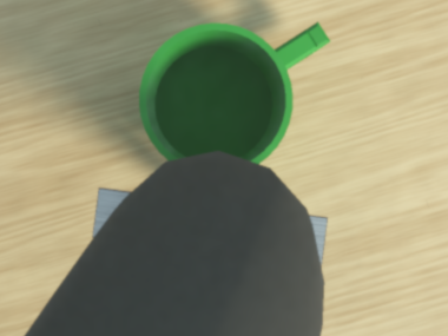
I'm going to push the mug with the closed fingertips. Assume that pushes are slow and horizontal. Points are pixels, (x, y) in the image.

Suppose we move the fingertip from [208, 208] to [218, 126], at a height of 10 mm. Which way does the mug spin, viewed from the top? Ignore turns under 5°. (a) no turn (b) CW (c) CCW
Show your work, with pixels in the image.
In the image, it goes mostly up.
The center of mass is at [223, 97].
The push's line passes through the center of mass.
Pushing up, through the center of mass, slides it with almost no turn.
Answer: a
